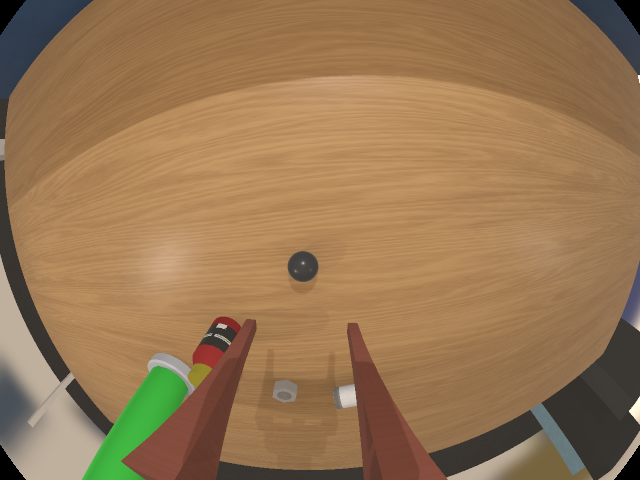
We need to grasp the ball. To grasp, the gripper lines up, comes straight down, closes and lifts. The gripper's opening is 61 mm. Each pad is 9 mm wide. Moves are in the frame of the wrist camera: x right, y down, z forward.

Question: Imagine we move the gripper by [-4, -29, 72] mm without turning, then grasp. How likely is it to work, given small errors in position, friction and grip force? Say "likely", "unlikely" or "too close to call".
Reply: too close to call

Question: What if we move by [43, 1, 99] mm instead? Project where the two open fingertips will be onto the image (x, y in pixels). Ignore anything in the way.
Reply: [320, 294] and [376, 294]

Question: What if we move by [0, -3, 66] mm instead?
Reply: [274, 296] and [339, 298]

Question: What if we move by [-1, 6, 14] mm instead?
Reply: [260, 324] and [343, 327]

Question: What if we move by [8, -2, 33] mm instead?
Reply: [276, 307] and [353, 309]
